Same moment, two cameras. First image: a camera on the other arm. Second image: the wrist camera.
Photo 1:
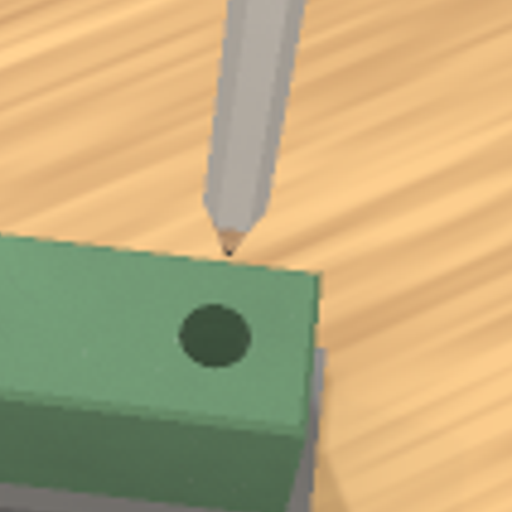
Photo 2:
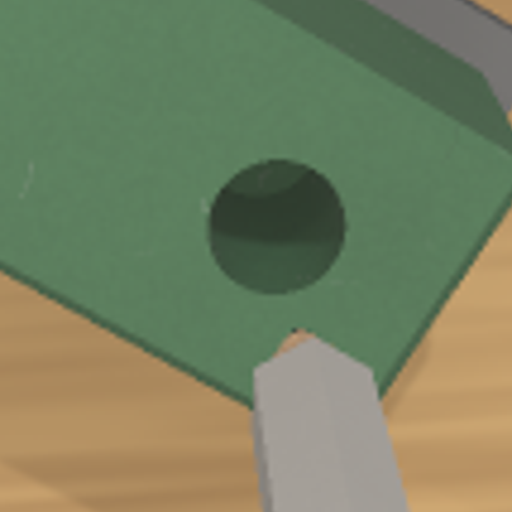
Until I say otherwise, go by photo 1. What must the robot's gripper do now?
It's lined up and straight, so guide it straight in.
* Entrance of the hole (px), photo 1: (215,336)
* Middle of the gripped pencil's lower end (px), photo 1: (227,254)
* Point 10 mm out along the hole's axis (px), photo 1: (219,305)
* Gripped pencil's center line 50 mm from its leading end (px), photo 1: (260,45)
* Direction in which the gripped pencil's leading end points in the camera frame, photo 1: [-0.04, 0.36, 0.93]
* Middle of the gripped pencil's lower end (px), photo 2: (297,333)
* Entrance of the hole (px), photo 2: (276,228)
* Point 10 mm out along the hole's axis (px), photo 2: (284,266)
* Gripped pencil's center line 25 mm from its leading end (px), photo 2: (324,469)
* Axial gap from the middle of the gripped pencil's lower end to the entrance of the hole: 25.4 mm
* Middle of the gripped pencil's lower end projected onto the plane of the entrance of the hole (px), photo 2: (277,227)
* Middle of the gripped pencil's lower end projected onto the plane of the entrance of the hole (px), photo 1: (215,336)
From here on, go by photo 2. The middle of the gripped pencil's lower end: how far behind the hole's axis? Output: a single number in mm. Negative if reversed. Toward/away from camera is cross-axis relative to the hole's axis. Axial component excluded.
0.0
